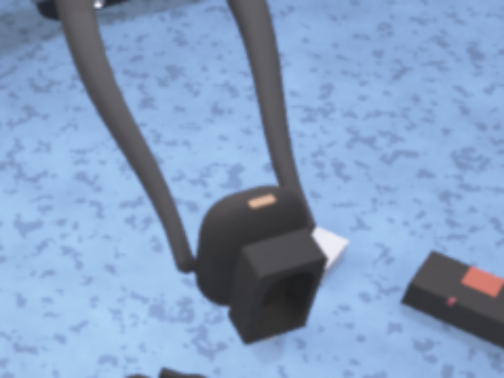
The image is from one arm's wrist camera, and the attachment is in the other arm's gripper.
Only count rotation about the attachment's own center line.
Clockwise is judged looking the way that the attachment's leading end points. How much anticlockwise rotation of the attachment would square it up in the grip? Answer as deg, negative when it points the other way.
-6
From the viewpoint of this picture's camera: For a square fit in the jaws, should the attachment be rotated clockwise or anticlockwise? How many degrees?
6° anticlockwise
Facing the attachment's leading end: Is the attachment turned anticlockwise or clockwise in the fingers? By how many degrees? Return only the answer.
6° clockwise
